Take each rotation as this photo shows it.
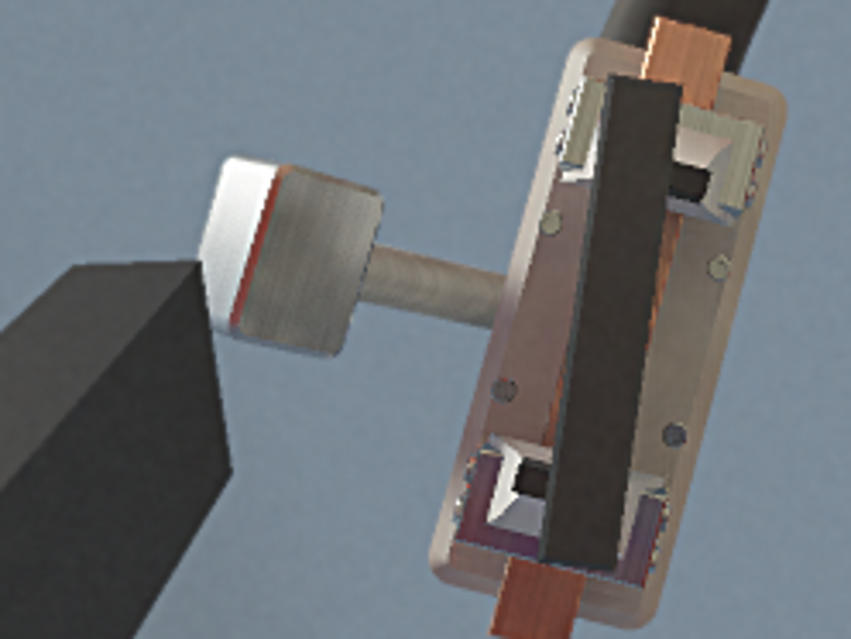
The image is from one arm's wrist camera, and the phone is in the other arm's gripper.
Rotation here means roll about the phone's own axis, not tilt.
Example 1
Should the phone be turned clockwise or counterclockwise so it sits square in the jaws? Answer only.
clockwise
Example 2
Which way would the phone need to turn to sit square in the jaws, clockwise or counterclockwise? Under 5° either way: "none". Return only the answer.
clockwise
